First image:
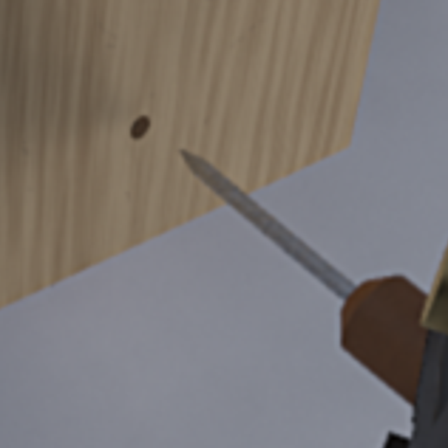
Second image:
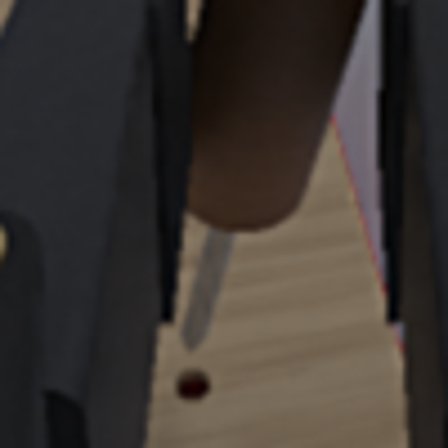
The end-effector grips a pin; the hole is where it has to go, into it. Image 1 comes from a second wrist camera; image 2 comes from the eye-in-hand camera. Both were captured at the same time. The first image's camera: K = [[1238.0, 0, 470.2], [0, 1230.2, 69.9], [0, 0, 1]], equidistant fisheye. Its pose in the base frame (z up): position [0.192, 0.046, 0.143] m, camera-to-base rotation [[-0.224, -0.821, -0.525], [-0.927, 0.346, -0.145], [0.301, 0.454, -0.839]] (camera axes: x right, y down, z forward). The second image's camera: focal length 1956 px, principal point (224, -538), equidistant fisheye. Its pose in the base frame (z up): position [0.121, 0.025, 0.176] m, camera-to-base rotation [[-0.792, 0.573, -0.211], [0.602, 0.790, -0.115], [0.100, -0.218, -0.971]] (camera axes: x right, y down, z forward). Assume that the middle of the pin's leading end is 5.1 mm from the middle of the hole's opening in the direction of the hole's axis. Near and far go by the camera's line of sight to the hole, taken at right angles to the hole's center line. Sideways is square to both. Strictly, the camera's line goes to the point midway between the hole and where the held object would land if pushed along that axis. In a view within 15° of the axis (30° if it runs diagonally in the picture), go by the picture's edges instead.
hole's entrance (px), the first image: (140, 127)
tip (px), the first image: (179, 149)
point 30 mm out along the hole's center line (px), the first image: (385, 274)
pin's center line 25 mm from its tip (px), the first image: (372, 311)
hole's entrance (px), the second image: (192, 385)
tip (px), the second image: (188, 351)
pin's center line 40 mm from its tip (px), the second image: (275, 31)
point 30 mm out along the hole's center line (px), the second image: (168, 179)
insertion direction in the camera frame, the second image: [0.03, 0.78, 0.63]
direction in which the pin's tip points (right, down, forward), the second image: [-0.13, 0.77, 0.62]
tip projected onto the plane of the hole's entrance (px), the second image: (192, 380)
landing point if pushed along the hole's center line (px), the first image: (142, 127)

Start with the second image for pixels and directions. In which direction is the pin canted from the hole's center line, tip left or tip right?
left

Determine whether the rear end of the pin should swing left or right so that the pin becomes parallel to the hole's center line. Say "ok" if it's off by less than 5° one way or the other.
left
